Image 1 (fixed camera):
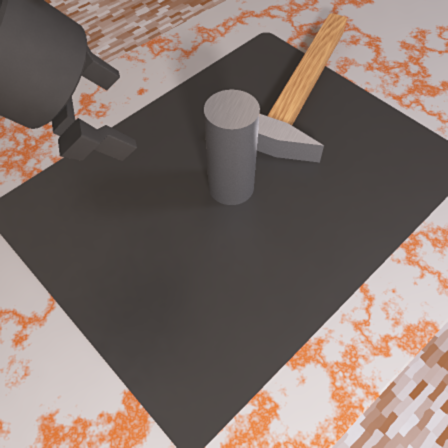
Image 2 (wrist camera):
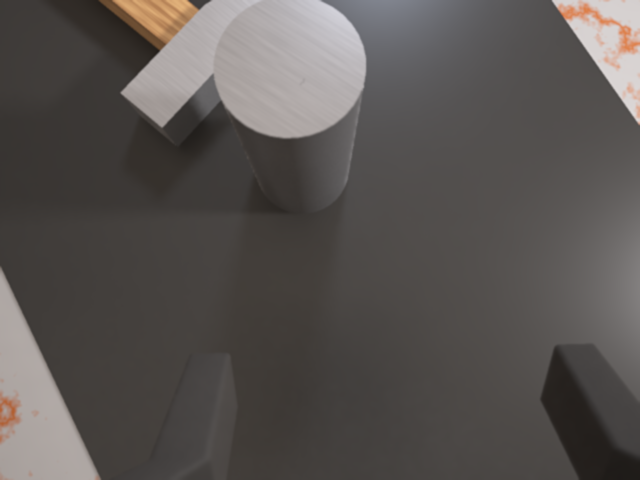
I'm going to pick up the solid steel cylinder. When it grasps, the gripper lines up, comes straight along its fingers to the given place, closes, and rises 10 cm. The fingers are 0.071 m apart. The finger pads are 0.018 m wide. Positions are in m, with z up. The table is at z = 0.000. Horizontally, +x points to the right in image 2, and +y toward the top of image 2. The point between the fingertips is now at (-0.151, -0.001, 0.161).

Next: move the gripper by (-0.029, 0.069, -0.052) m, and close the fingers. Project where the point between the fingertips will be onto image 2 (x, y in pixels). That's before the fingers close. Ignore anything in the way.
(283, 159)

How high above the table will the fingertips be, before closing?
0.109 m

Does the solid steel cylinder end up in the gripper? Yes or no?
No
